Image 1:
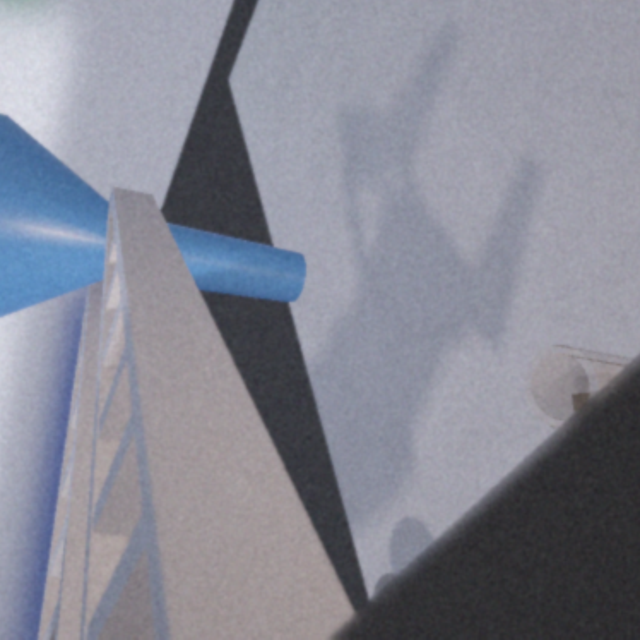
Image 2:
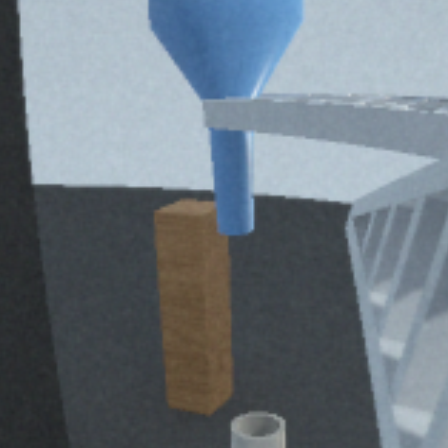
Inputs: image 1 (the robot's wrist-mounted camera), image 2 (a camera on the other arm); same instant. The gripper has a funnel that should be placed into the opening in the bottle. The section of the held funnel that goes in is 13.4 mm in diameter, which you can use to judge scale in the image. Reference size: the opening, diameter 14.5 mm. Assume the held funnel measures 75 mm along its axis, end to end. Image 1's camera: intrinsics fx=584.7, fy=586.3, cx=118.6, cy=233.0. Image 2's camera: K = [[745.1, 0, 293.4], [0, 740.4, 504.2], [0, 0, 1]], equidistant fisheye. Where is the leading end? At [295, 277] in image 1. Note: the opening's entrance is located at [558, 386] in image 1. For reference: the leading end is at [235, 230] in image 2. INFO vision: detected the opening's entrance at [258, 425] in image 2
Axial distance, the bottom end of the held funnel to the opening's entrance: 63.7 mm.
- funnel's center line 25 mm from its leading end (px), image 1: [181, 256]
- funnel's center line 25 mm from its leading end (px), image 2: [232, 152]
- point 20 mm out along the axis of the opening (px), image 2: [257, 371]
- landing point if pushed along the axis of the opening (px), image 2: [240, 409]
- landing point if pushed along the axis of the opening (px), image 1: [557, 326]
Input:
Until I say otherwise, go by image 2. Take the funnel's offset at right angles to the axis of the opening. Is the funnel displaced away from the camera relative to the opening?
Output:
Yes
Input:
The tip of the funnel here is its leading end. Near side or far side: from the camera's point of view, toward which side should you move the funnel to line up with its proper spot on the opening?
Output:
Near side
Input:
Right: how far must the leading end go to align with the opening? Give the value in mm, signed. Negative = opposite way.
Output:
6.0
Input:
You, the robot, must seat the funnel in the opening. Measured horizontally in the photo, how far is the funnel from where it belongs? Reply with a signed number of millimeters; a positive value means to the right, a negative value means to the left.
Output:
-6.0 mm
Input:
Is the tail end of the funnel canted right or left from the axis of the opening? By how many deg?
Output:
2° left
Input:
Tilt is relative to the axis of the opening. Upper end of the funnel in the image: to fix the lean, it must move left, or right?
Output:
right
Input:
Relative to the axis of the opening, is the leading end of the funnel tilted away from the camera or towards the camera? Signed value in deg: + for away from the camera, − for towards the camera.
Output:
1
